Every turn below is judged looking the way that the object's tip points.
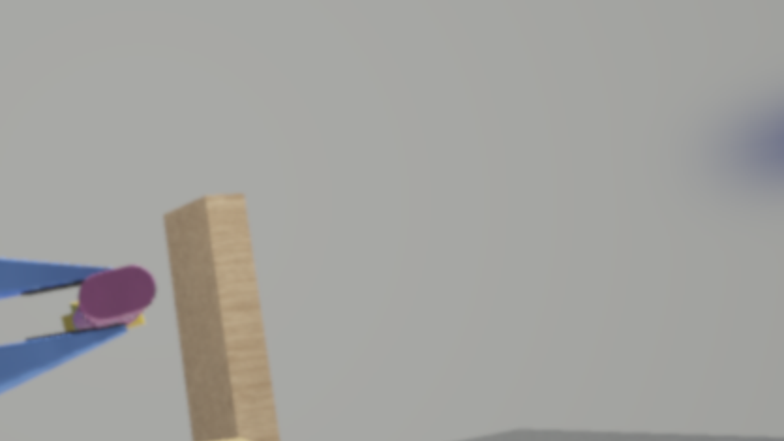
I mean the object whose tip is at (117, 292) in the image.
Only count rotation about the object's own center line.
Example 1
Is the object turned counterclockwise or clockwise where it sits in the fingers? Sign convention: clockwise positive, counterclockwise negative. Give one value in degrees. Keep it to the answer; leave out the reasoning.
8.1
